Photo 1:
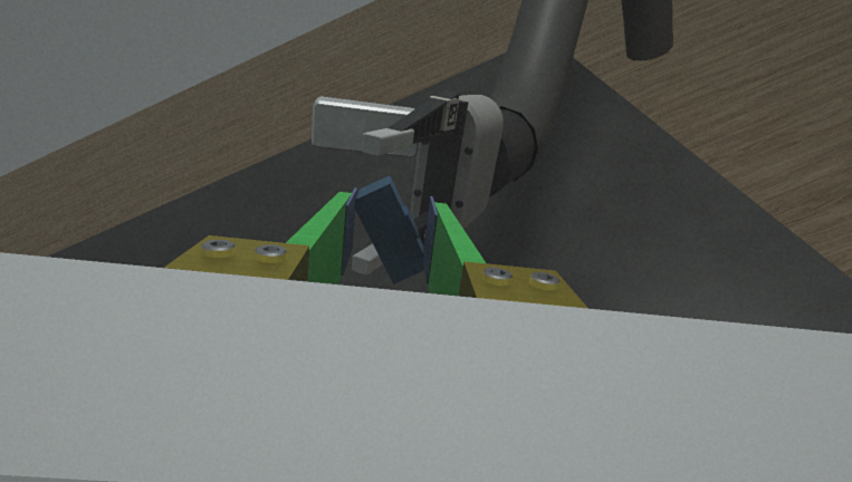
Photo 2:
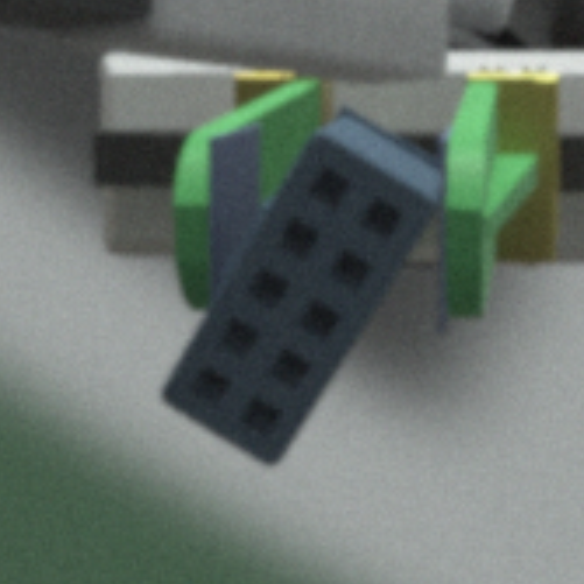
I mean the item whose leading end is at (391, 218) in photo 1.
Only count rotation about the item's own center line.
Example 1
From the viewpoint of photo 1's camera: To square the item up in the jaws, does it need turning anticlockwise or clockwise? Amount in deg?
clockwise, 31 degrees

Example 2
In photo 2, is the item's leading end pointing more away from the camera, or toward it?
toward

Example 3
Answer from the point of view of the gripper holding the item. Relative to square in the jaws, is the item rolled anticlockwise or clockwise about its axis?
anticlockwise

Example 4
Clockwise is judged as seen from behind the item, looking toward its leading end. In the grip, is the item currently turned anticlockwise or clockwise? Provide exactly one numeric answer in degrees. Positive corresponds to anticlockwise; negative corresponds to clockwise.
31
